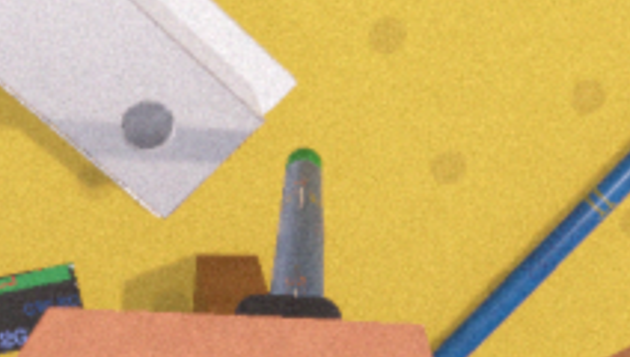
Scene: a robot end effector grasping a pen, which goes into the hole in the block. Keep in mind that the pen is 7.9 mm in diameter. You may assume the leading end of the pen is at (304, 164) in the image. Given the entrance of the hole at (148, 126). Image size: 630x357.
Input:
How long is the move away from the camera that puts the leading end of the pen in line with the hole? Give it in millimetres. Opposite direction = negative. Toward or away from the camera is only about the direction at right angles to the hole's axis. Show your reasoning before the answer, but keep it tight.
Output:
Leading end at (304, 164), hole at (148, 126)
Gap along the axis ≈ 14.9 mm
Pushed straight in, it lands at (293, 139)
Its miss has a component of 53.5 px further from the camera
Scale that way ≈ 4.13 px/mm
Offset = 53.5 / 4.13 = 13.0 mm
Answer: -13.0
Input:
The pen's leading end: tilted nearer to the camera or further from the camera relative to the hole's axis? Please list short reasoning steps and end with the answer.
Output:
Leading end at (304, 164)
50 mm back along its center line: (301, 218)
If it were straight, that would be at (349, 269)
The difference has a component of 58.3 px nearer to the camera
At about 4.91 px/mm, that's 58.3 / 4.91 = 11.9 mm
Its tail end leans asin(11.9 / 50) = 14° that way, so its leading end points further from the camera
Answer: Further
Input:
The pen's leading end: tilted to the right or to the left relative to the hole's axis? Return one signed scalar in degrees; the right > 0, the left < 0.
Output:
7
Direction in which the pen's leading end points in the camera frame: [0.01, -0.18, 0.98]
